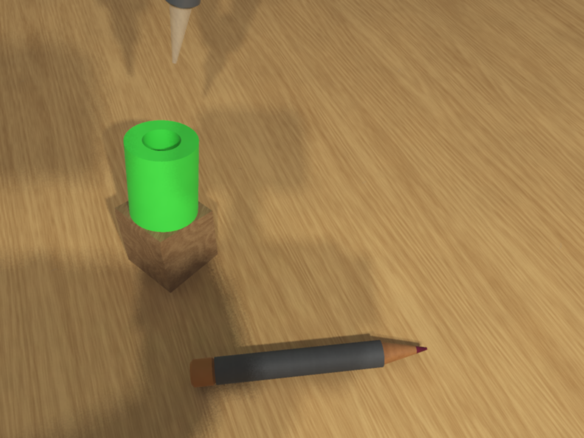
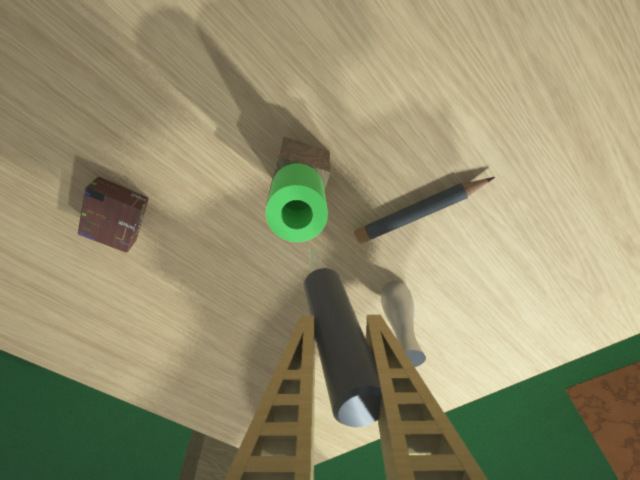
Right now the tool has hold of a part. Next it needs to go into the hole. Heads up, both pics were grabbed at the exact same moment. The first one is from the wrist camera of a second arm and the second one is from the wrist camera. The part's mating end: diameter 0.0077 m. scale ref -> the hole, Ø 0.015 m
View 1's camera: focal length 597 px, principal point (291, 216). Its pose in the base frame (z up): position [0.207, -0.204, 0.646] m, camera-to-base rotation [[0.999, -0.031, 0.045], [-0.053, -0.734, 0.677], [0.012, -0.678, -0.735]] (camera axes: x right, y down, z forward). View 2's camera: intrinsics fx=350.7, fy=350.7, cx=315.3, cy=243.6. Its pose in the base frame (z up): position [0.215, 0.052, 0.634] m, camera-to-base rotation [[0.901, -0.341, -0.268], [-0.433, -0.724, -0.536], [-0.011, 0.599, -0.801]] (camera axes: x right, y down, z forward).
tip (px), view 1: (174, 62)
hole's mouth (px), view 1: (161, 139)
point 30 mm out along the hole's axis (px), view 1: (159, 69)
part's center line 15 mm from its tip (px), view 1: (178, 23)
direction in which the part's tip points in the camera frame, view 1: [-0.23, 0.71, 0.67]
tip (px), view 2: (311, 249)
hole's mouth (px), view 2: (296, 214)
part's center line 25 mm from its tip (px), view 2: (323, 286)
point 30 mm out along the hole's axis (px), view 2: (296, 245)
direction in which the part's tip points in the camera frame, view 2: [-0.16, -0.47, 0.87]
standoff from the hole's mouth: 34.2 mm
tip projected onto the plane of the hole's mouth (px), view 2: (309, 213)
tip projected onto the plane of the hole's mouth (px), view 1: (175, 143)

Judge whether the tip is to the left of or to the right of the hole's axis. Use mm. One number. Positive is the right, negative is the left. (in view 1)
5.3

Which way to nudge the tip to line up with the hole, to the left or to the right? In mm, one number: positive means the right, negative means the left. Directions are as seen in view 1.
-5.3

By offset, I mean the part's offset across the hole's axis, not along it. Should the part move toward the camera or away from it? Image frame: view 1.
away

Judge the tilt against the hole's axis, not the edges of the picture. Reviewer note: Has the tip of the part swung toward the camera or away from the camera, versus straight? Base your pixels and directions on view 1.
The tip has swung 4° away from the camera.

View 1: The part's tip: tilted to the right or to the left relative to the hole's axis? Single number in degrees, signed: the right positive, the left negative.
-6
